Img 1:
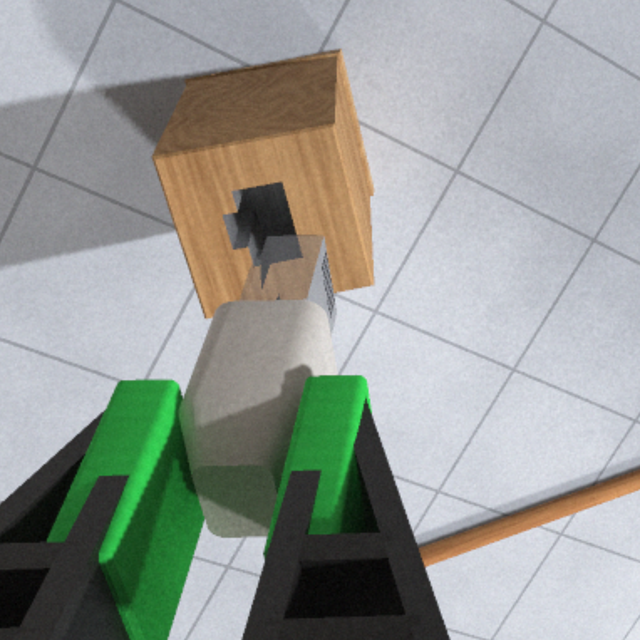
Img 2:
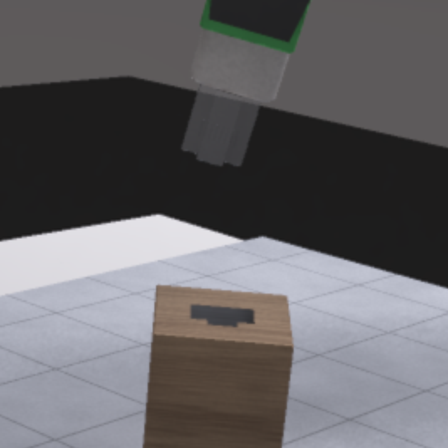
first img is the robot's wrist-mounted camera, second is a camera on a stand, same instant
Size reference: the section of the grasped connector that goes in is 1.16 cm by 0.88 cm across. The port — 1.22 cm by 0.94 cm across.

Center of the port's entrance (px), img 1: [267, 224]
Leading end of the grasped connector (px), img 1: [303, 274]
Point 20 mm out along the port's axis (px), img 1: [257, 283]
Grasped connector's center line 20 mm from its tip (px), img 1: [272, 385]
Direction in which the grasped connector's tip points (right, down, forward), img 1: [-0.04, -0.60, 0.80]
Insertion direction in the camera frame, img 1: [-0.20, -0.43, 0.88]
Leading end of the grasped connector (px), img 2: [213, 151]
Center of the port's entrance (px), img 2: [222, 313]
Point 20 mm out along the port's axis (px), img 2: [232, 215]
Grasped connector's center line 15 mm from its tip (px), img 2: [234, 80]
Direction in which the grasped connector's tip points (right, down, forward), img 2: [-0.20, 0.82, 0.54]
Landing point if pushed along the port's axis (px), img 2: [199, 297]
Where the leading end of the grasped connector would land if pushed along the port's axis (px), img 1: [310, 187]
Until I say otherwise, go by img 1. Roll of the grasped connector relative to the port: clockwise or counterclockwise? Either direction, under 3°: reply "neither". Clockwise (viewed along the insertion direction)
Clockwise
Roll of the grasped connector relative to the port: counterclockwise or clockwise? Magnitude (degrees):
6° clockwise
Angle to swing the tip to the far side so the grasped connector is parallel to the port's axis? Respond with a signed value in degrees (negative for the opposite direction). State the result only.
13
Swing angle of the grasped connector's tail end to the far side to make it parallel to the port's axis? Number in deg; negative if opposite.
-13
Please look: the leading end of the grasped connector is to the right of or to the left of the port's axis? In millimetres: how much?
5.3 mm right
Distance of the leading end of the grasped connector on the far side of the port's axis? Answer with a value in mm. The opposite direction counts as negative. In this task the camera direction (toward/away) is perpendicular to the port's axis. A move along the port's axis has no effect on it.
-6.8
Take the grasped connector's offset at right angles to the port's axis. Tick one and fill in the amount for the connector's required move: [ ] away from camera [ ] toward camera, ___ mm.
Away from camera, 6.8 mm
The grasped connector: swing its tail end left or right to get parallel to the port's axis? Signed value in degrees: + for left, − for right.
-6
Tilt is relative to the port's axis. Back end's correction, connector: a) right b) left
a
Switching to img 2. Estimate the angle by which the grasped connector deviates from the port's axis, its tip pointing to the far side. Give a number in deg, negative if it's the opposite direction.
10
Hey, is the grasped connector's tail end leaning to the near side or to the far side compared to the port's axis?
Near side
